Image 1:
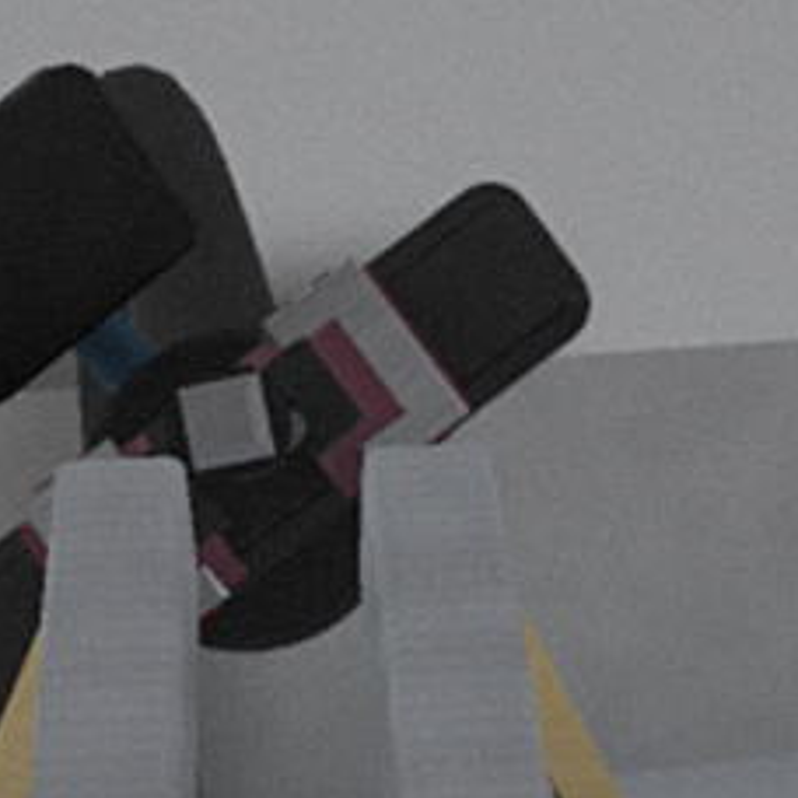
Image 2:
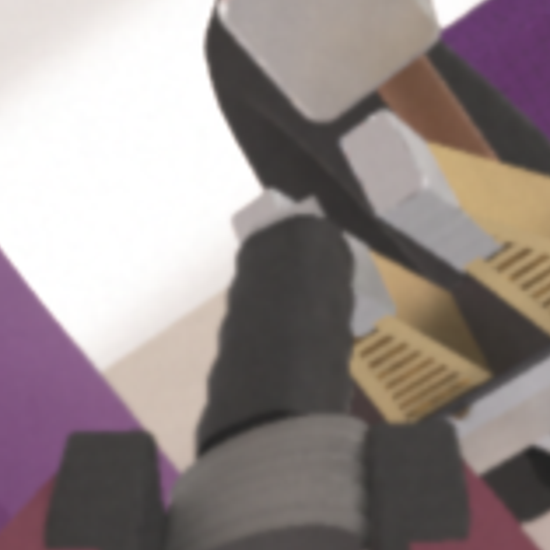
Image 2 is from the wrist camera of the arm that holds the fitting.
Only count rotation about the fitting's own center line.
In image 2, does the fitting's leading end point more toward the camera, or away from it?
away

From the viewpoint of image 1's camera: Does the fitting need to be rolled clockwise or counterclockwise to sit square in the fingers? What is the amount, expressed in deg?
counterclockwise, 25 degrees

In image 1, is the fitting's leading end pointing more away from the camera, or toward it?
toward

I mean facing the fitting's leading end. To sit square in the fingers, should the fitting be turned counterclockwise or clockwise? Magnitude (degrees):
counterclockwise, 25 degrees

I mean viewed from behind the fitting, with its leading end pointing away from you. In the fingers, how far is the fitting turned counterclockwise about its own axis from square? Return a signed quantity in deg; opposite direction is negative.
25
